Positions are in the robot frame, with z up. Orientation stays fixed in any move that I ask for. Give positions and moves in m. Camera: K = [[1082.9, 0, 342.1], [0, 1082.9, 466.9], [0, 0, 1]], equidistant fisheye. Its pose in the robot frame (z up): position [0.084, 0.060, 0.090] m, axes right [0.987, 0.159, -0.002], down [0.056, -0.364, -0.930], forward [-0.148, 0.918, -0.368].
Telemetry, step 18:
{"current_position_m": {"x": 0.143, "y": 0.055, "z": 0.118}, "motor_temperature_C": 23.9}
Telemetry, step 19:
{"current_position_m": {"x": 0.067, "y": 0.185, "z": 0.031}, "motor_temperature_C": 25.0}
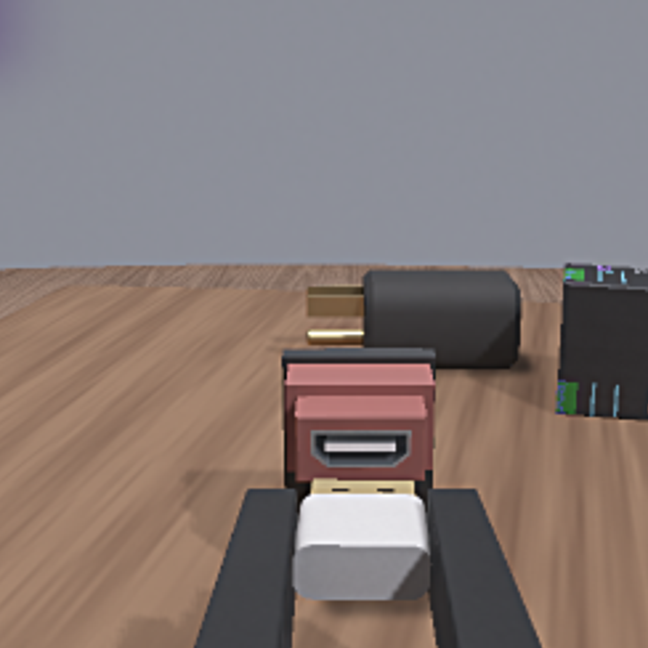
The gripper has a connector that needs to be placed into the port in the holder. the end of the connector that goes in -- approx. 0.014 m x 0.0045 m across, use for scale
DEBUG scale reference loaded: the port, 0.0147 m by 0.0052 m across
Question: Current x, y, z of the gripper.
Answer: {"x": 0.067, "y": 0.185, "z": 0.031}
